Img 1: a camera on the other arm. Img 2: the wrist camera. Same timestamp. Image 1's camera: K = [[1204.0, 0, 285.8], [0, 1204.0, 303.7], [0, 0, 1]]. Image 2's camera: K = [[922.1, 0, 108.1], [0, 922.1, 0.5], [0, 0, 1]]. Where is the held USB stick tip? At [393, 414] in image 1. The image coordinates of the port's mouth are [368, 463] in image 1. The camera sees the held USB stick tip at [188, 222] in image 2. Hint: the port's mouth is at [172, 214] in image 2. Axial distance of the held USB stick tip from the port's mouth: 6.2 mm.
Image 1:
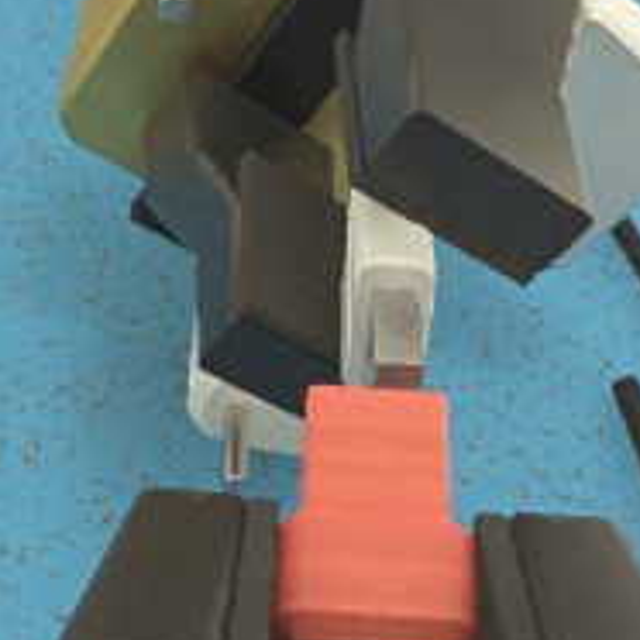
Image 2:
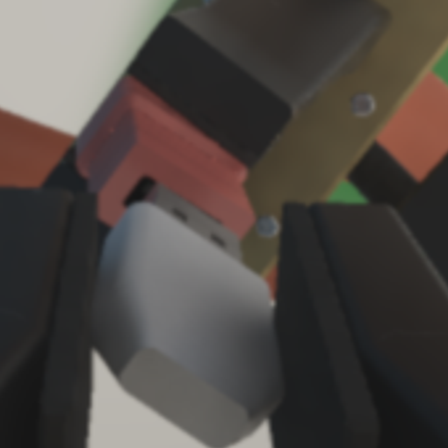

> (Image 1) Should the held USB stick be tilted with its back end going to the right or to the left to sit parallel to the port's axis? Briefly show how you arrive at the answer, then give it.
Leading end at [393, 414]
30 mm back along its center line: [382, 244]
If it were straight, that would be at [392, 212]
The difference has a component of 9.9 px to the left
At about 9.05 px/mm, that's 9.9 / 9.05 = 1.1 mm
Its back end leans asin(1.1 / 30) = 2° that way, so its leading end points to the right
Answer: Right
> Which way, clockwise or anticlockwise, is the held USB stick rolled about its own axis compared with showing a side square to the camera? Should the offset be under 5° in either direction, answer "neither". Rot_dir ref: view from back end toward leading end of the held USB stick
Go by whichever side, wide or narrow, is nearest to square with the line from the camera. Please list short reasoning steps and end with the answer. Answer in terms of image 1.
Across its leading end, its midline runs from [369, 412] to [418, 415]
Square to the camera, that would run from [369, 415] to [418, 412]
So it's rolled about 9° anticlockwise
Answer: Anticlockwise
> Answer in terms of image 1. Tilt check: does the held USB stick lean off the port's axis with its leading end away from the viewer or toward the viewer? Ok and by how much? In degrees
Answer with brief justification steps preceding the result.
Leading end at [393, 414]
30 mm back along its center line: [382, 244]
If it were straight, that would be at [392, 212]
The difference has a component of 30.3 px away from the viewer
At about 7.08 px/mm, that's 30.3 / 7.08 = 4.3 mm
Its back end leans asin(4.3 / 30) = 8° that way, so its leading end points toward the viewer
Answer: Toward, 8°
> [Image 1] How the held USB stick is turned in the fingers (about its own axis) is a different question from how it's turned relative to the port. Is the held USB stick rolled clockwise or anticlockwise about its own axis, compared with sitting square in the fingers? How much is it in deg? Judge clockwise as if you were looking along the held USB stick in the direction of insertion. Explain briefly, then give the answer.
Across its leading end, its midline runs from [369, 412] to [418, 415]
Square in the fingers, that would run from [374, 402] to [413, 425]
So it's rolled about 32° clockwise
Answer: Clockwise, 32°
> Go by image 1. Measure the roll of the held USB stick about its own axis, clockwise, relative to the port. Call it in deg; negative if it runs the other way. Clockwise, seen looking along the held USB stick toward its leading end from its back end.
-1
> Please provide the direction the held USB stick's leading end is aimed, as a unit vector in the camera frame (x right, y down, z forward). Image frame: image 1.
[-0.03, 0.56, -0.83]
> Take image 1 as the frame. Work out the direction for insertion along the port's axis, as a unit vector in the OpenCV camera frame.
[-0.06, 0.67, -0.74]
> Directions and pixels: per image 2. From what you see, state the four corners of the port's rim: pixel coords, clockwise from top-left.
[143, 172], [224, 223], [200, 254], [120, 204]
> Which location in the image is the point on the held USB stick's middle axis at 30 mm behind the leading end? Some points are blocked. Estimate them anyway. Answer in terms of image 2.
[184, 358]
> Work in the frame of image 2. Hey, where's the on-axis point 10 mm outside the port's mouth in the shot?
[181, 252]
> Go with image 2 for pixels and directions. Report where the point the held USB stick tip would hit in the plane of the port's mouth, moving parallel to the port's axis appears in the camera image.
[182, 200]
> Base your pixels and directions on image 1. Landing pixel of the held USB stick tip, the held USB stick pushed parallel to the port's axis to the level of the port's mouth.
[394, 465]
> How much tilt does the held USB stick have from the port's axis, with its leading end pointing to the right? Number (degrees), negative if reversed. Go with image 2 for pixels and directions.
7
